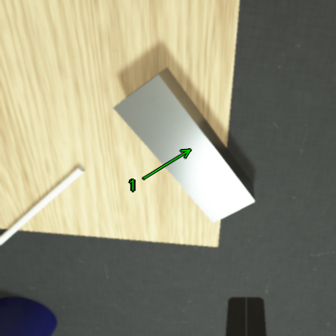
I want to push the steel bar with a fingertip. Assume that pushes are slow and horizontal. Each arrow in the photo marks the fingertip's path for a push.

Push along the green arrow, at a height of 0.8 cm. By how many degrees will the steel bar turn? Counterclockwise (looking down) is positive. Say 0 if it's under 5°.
0

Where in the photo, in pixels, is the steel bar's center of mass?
[192, 151]

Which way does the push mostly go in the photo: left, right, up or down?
right

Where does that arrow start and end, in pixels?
From [143, 178] to [189, 150]
